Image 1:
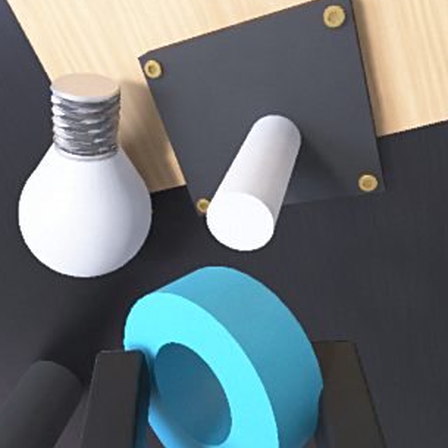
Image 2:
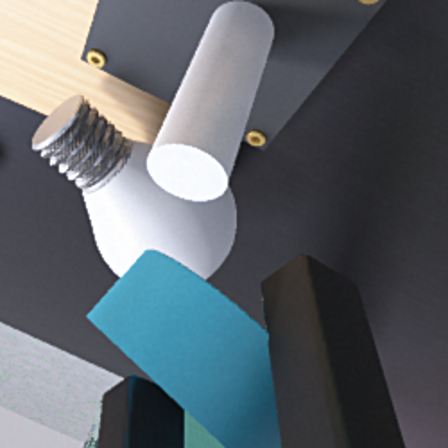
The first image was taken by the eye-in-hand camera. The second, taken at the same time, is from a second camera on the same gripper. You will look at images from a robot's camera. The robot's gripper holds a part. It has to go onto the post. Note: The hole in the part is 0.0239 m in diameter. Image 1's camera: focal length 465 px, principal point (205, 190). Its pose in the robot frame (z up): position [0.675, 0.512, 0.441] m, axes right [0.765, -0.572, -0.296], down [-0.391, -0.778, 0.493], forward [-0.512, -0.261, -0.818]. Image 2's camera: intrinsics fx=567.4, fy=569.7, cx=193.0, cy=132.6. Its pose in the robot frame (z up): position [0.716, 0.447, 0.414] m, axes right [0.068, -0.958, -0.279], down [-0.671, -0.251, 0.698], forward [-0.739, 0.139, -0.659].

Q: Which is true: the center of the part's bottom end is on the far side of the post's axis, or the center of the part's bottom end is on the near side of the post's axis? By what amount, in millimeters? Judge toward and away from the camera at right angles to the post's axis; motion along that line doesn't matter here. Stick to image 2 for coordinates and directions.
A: Far side, 2.7 mm

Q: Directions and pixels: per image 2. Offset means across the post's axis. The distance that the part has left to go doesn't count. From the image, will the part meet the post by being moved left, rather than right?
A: Yes

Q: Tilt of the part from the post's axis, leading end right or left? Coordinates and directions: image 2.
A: Right

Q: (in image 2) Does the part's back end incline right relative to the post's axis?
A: No

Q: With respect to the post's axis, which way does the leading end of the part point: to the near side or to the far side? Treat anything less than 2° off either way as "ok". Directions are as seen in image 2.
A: Near side

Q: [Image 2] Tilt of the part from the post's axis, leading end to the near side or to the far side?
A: Near side
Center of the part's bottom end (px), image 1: (239, 356)
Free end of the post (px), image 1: (239, 222)
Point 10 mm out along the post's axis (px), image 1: (230, 242)
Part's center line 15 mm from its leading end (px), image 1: (196, 388)
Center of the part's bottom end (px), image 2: (233, 328)
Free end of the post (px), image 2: (186, 173)
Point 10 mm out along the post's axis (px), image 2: (173, 207)
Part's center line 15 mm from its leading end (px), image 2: (183, 392)
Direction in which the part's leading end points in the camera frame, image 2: [0.64, -0.69, 0.34]
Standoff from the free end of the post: 30.8 mm
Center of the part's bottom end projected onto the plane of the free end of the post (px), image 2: (263, 206)
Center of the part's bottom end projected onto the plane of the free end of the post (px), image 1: (263, 275)
